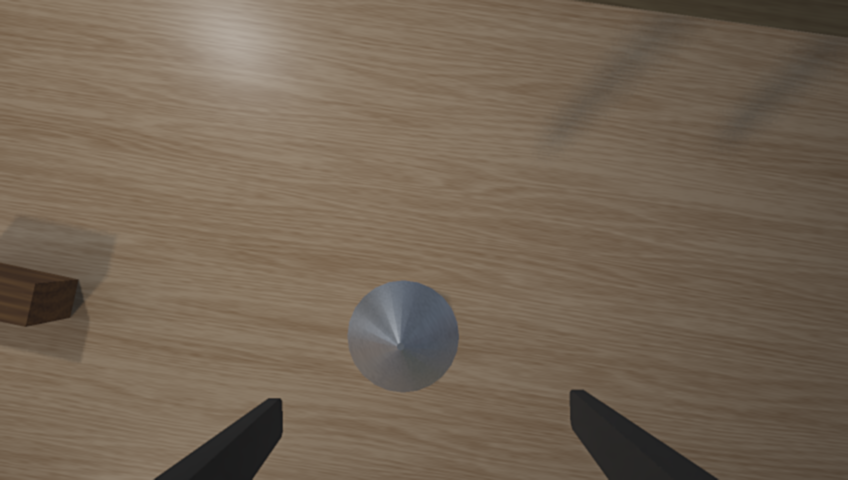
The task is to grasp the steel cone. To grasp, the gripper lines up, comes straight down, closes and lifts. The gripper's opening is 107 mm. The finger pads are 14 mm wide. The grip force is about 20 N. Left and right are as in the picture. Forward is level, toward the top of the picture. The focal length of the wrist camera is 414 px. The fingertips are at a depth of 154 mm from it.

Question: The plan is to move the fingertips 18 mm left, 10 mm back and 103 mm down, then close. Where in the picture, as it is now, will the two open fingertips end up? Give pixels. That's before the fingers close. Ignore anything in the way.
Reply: [311, 364] and [484, 359]

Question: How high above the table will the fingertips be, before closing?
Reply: 34 mm

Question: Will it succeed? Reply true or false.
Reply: false
